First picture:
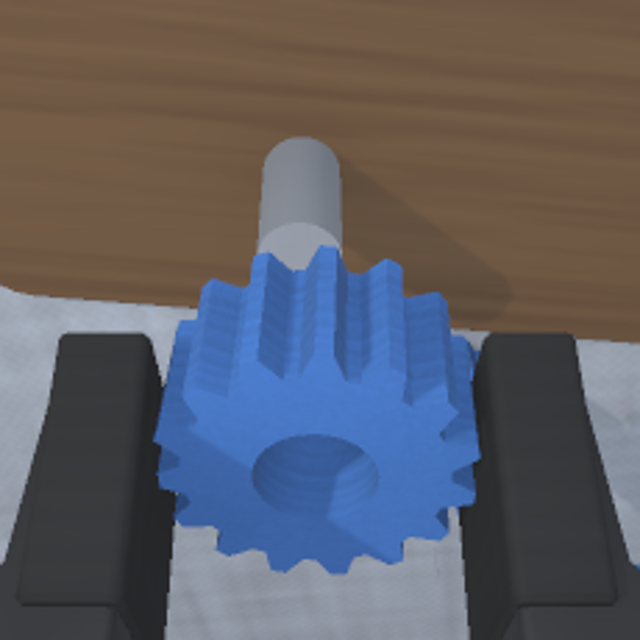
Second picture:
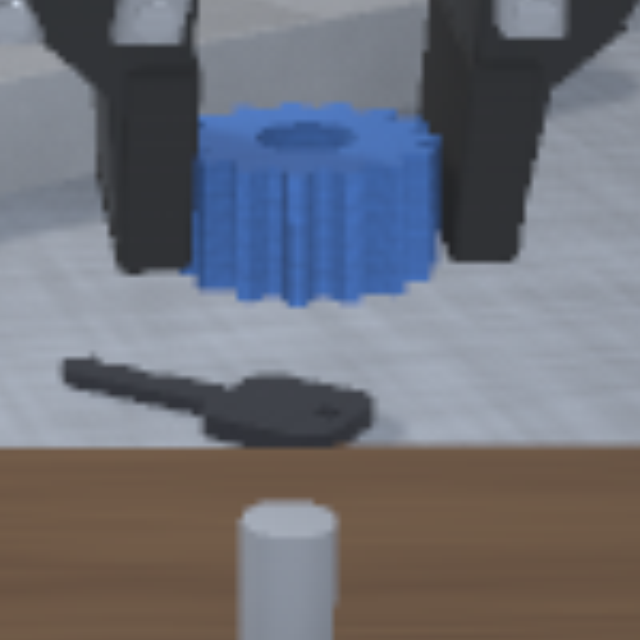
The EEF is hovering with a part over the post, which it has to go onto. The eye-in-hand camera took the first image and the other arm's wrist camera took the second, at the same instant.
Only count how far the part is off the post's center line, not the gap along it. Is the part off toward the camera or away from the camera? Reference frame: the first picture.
toward the camera
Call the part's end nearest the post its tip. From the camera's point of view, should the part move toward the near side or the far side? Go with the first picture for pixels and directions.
Toward the far side.
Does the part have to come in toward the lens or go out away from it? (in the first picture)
out
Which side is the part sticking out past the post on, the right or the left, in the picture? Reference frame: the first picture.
right
